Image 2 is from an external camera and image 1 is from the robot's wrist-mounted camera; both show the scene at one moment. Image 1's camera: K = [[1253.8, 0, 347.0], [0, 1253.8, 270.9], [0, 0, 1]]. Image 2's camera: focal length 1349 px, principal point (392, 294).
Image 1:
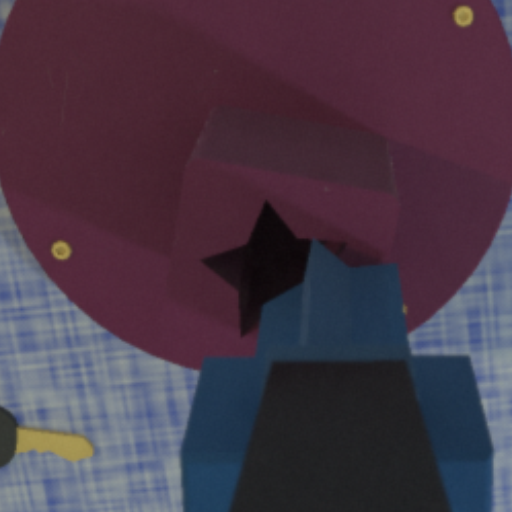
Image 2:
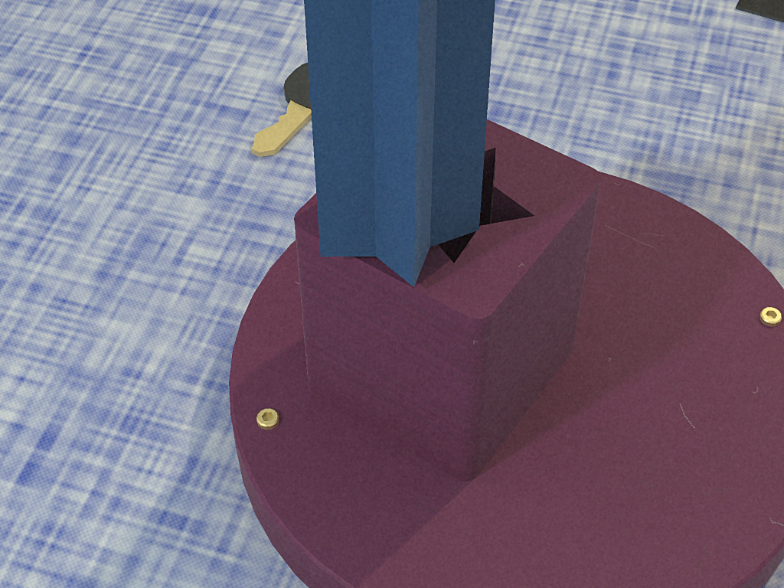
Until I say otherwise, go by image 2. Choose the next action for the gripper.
Twist the held workpiece 11 deg clockwise, as seen from its tail end. Move the held workpiece 10.3 mm right and 9.6 mm to the far side. Then slide it straight in.
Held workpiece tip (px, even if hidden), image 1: (337, 302)
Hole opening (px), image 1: (277, 274)
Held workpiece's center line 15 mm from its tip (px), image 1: (337, 328)
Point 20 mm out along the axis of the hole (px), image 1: (272, 307)
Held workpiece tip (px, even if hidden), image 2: (394, 228)
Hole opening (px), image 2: (449, 197)
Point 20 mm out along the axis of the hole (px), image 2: (453, 120)
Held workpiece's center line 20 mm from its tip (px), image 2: (394, 151)
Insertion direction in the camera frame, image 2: [0.00, 0.64, 0.77]
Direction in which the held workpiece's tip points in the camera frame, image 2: [0.00, 0.64, 0.77]
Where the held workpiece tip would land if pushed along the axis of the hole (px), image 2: (394, 233)
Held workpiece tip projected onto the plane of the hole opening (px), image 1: (336, 300)

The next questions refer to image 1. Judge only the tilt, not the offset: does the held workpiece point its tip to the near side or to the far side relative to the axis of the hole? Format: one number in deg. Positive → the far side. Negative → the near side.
0
